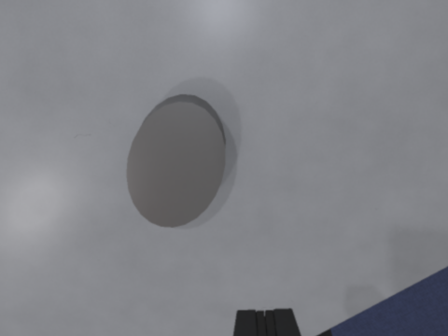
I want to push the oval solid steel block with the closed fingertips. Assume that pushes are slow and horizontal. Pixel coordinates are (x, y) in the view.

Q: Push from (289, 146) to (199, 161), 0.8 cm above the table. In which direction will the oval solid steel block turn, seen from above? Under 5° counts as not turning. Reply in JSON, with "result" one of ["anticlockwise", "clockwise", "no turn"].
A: {"result": "no turn"}
